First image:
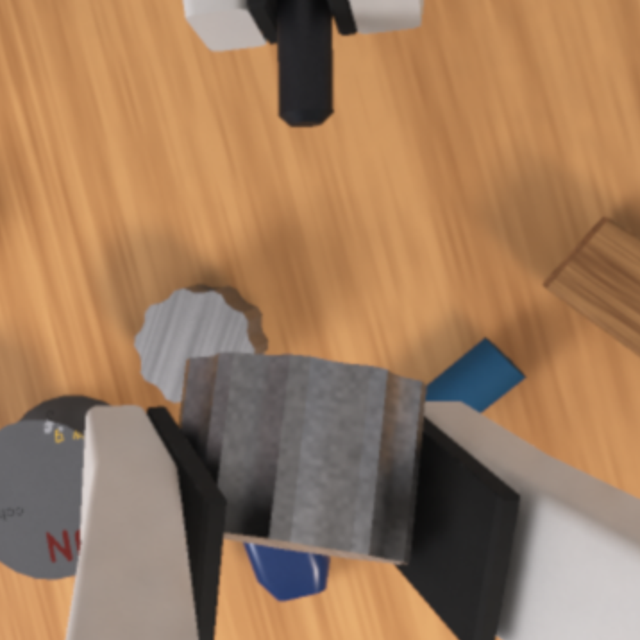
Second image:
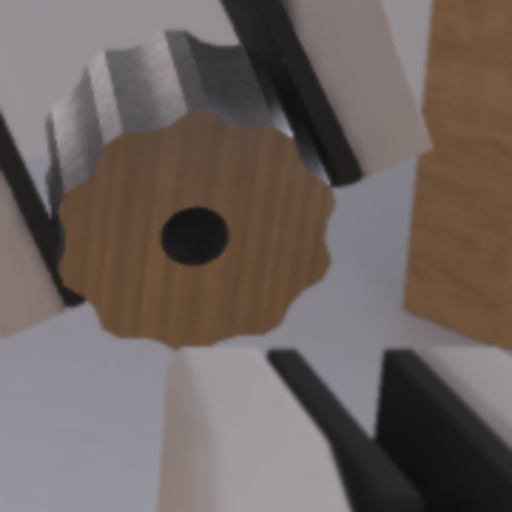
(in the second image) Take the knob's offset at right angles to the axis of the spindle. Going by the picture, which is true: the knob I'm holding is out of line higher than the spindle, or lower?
higher
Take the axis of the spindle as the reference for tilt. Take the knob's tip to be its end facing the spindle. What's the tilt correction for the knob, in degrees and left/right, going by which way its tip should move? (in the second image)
5.7° right
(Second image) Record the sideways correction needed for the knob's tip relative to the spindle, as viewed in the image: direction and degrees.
Right, 5.7°
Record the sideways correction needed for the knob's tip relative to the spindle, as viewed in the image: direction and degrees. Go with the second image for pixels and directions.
Right, 5.7°
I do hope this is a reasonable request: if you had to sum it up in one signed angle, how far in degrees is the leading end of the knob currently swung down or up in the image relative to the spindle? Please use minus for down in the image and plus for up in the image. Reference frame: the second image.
-11.4°
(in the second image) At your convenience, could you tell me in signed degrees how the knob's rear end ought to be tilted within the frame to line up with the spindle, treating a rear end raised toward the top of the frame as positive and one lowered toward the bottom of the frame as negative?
-11.4°
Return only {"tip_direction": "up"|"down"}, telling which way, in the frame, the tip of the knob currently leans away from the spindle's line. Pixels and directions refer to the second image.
{"tip_direction": "down"}
